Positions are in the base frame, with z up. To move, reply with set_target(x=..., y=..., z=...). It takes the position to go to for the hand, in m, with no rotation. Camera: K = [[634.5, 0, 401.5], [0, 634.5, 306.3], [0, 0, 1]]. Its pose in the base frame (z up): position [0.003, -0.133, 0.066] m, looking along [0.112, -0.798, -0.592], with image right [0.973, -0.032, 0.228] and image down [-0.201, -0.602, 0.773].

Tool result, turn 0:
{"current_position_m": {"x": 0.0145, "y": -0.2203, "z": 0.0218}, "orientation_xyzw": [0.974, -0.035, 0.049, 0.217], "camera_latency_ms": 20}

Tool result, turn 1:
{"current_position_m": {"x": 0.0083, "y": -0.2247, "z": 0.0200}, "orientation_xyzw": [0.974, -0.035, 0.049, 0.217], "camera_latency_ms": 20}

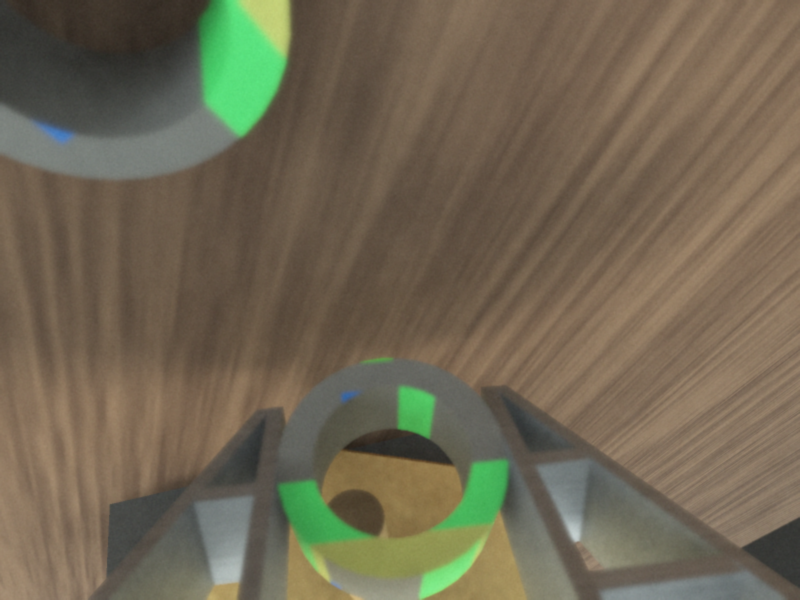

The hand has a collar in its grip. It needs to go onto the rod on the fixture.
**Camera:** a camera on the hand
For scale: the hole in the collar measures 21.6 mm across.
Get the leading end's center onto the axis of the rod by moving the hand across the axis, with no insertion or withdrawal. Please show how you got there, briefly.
Now at {"x": 0.0083, "y": -0.2247, "z": 0.0200}
Move by {"x": -0.0066, "y": 0.0000, "z": 0.0016}
x: 0.0083 - 0.0066 = 0.0017
y: -0.2247 + 0.0000 = -0.2247
z: 0.0200 + 0.0016 = 0.0216
Answer: set_target(x=0.0017, y=-0.2247, z=0.0216)
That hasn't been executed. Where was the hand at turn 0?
{"x": 0.0145, "y": -0.2203, "z": 0.0218}
